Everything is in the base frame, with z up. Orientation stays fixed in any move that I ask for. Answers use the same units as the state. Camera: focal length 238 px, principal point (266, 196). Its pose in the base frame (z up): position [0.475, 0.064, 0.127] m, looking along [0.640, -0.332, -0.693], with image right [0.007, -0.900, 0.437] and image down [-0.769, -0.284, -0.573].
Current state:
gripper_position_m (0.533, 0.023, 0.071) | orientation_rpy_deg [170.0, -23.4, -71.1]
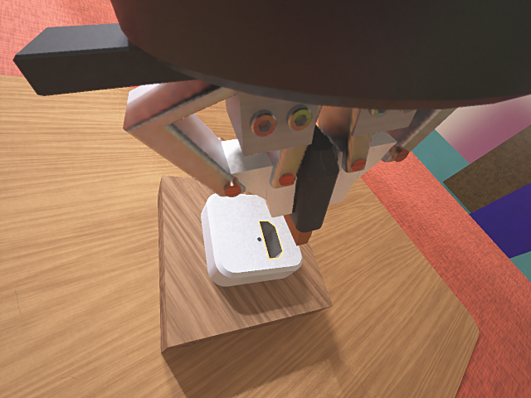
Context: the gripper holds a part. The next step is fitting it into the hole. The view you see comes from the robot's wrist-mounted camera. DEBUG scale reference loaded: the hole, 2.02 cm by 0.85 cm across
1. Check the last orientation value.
[170.0, -23.4, -71.1]
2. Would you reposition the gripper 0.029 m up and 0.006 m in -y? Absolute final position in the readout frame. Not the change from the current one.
(0.533, 0.017, 0.100)
